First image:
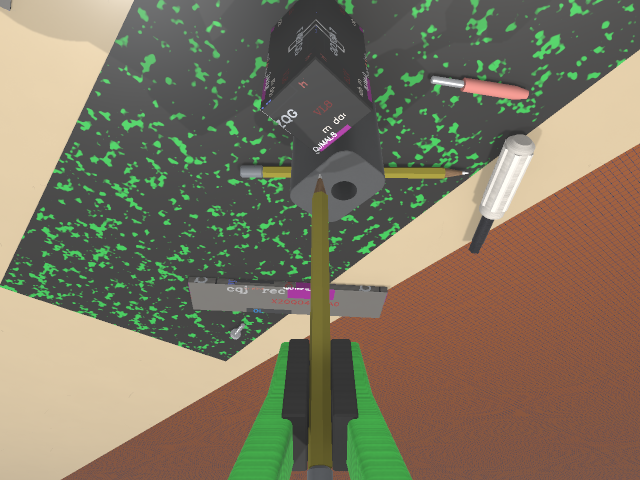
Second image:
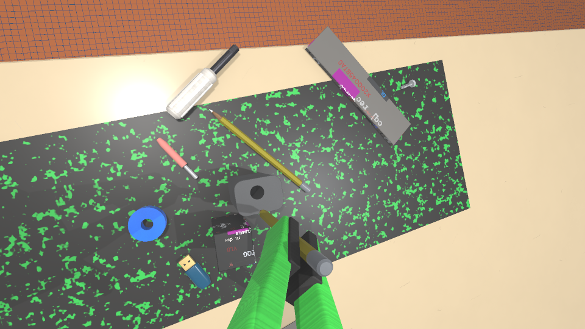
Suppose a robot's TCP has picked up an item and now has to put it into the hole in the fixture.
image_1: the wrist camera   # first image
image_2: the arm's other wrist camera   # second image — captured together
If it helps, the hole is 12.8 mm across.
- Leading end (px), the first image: (319, 174)
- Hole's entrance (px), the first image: (344, 190)
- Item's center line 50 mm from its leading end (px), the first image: (319, 256)
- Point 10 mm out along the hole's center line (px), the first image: (344, 205)
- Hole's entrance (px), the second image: (257, 192)
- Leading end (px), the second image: (259, 210)
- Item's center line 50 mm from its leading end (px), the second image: (272, 222)
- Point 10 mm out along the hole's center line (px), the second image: (259, 193)
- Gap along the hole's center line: 1.1 mm
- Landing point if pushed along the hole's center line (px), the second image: (259, 210)
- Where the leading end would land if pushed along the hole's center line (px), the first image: (319, 172)

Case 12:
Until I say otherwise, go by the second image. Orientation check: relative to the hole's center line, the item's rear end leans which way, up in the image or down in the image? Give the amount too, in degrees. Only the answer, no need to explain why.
0 deg

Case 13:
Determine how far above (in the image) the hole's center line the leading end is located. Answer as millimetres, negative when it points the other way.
-16.3
